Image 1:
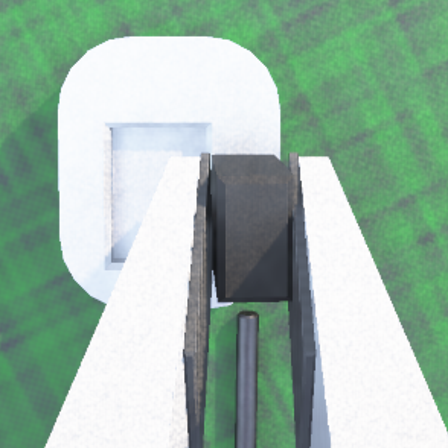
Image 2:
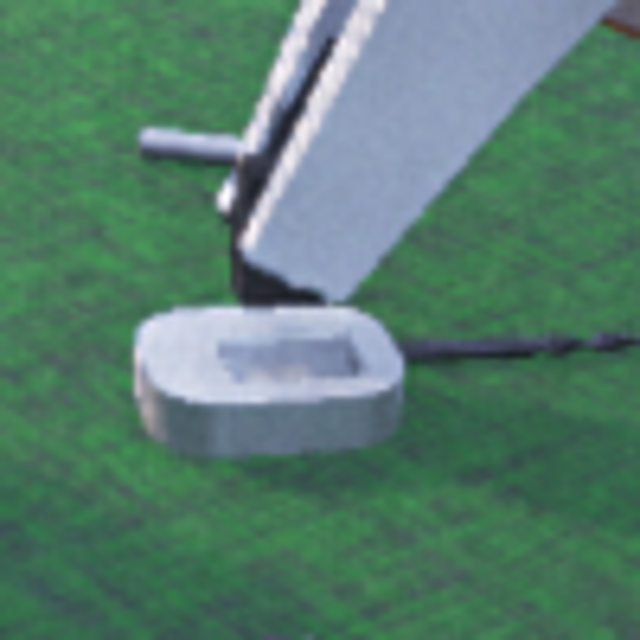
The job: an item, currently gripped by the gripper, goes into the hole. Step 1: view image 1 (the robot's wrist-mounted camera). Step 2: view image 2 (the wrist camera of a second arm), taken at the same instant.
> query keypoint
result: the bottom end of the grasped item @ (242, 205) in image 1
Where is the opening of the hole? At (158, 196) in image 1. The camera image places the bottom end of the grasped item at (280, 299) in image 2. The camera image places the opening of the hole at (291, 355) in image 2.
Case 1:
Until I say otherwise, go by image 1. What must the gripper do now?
Tilt the item's rear end 2.6 degrees to the left, pivoting on its tip. Shift the item 11.9 mm to the left. Then guide it straight in.
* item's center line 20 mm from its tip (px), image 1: (254, 236)
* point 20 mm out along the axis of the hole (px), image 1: (145, 224)
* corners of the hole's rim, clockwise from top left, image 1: (109, 128), (206, 128), (206, 263), (110, 264)
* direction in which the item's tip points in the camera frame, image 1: [-0.08, -0.08, 0.99]
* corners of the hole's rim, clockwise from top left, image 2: (219, 338), (343, 332), (365, 372), (237, 379)
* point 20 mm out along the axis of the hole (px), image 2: (299, 234)
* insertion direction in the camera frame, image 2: [-0.04, 0.86, 0.52]
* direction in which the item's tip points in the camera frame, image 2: [-0.03, 0.88, 0.48]
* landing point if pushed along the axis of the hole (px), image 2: (278, 320)
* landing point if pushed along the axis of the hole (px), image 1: (241, 200)
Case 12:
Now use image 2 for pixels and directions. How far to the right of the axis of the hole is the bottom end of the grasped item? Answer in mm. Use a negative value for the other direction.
-2.3
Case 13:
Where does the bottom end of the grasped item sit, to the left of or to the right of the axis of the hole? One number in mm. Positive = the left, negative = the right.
+2.3
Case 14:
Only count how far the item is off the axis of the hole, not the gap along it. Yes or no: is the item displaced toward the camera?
No
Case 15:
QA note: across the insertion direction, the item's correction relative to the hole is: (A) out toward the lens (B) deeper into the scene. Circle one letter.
A
